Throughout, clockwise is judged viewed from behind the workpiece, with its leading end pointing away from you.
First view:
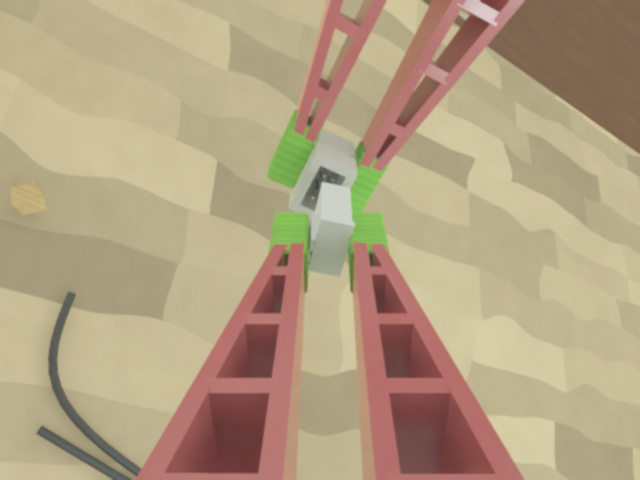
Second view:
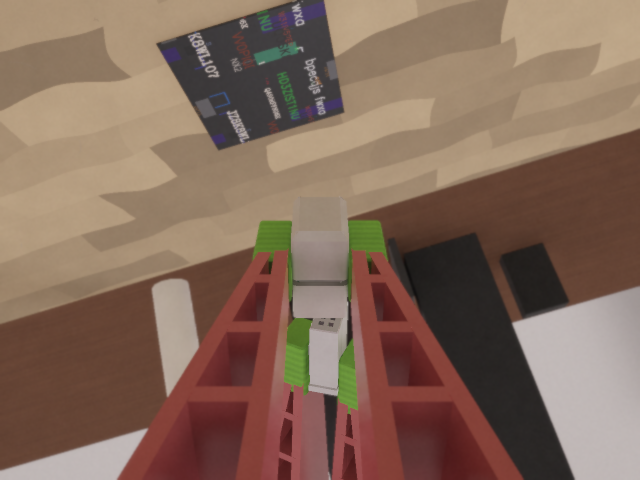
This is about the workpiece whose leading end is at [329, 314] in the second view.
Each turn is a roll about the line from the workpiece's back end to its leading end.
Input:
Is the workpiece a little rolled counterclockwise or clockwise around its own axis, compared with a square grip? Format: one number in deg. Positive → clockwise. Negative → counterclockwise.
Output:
13
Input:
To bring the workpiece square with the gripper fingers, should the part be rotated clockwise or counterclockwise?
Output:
counterclockwise
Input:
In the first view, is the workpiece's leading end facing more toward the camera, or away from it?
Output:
away
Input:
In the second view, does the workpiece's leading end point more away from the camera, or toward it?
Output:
toward
